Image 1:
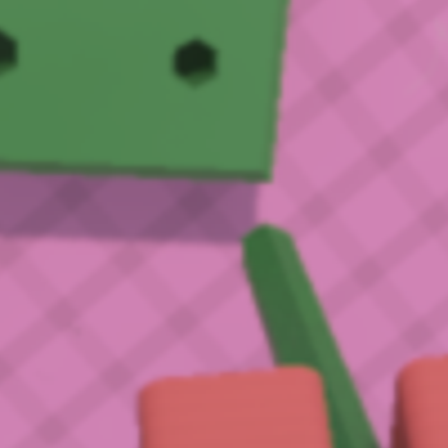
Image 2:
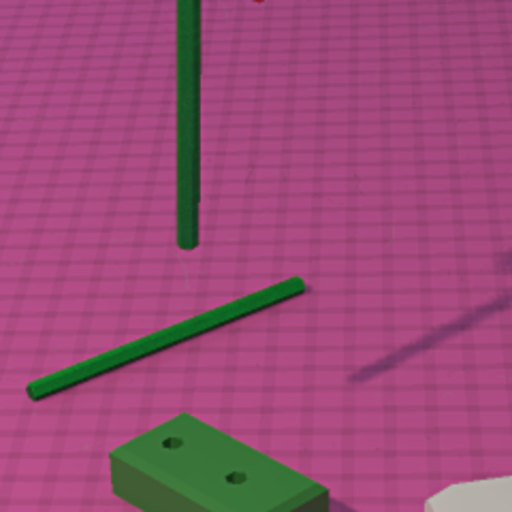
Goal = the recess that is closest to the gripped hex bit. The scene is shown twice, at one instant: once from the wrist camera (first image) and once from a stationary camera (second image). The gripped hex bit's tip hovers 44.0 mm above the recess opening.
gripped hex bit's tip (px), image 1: (266, 248)
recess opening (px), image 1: (195, 63)
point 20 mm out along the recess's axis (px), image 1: (228, 105)
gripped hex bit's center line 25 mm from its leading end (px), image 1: (297, 331)
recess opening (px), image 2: (172, 443)
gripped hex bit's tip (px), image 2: (187, 245)
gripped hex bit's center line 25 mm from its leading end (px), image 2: (188, 132)
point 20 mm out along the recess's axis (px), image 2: (167, 361)
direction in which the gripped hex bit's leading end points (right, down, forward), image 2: [0.03, 0.72, 0.69]
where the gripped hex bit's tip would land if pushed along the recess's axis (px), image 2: (197, 430)
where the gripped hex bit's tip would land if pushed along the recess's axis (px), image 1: (187, 132)
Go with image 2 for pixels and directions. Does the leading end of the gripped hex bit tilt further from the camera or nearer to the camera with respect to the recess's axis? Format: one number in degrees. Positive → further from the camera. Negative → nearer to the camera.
+4.7
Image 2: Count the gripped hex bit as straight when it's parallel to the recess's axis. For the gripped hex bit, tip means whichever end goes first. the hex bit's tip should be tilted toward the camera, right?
yes
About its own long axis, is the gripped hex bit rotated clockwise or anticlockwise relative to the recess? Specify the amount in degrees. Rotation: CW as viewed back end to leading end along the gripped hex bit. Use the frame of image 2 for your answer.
anticlockwise, 8.2°
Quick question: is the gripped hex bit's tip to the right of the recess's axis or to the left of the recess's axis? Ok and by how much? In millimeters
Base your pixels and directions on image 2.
right, 5.4 mm
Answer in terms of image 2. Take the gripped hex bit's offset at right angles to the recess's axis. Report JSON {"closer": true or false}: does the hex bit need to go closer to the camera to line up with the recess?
{"closer": true}
